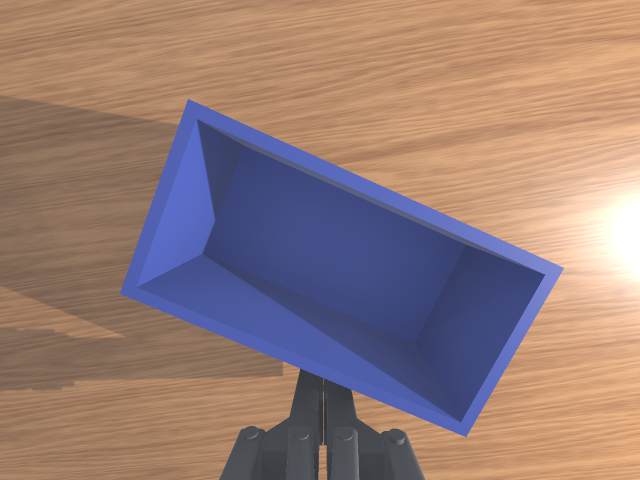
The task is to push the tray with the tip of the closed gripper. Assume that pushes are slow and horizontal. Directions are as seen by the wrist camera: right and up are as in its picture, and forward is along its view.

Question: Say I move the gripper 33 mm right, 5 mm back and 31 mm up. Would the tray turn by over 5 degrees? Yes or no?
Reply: Yes
